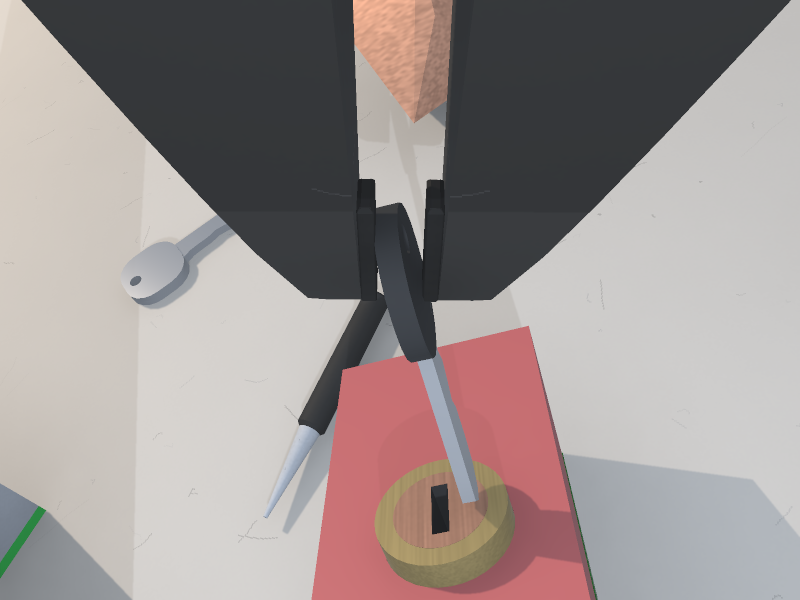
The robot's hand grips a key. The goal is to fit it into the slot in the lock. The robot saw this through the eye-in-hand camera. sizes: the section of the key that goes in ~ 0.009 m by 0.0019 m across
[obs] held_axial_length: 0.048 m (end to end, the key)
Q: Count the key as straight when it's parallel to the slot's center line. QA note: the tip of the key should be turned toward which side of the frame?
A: Right
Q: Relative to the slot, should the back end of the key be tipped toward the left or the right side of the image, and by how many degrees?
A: Toward the left side, 1.6 degrees
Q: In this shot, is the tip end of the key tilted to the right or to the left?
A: It's tilted to the left.
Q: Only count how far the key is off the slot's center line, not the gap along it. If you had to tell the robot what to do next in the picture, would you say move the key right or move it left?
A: I'd say move it left.
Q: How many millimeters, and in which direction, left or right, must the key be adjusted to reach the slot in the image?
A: 5.2 mm, left
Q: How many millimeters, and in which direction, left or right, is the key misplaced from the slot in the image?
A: 5.2 mm, right
